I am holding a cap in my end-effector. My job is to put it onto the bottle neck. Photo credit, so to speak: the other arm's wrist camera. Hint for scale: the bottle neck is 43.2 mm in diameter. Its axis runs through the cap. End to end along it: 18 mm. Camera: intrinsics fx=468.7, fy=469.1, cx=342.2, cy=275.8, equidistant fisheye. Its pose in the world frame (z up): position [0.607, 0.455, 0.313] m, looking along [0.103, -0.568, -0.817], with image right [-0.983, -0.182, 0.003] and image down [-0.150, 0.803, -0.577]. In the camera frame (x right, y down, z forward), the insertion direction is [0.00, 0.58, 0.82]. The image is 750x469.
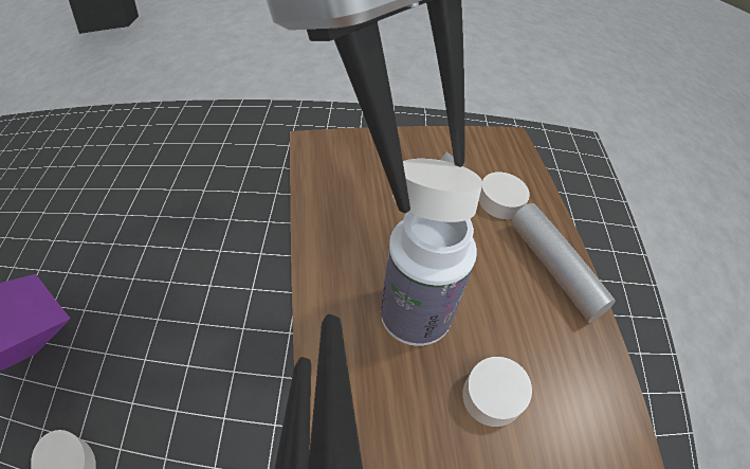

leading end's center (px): [434, 202]
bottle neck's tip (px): [438, 224]
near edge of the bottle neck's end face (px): [433, 249]
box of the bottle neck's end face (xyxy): [405, 199, 471, 251]
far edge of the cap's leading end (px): [438, 187]
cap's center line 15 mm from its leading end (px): [439, 178]
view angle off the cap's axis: 67 degrees
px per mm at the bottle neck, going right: 1.7
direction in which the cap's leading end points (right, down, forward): [-0.08, 0.83, 0.56]
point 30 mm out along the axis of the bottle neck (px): [447, 188]
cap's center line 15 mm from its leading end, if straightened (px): [438, 183]

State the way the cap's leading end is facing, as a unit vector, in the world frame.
[0.02, 0.36, -0.93]

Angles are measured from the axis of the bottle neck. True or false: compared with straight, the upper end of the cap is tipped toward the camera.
False

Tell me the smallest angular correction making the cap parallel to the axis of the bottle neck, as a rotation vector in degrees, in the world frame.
[-21, 1, 0]

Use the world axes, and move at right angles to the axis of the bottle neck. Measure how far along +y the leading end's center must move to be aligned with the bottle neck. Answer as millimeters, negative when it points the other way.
-5

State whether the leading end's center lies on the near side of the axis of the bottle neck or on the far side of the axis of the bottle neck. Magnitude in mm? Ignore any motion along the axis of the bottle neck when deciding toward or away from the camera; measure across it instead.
near side, 6 mm

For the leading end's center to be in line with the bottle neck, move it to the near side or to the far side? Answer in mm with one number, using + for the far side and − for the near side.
6
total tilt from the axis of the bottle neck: 21 degrees
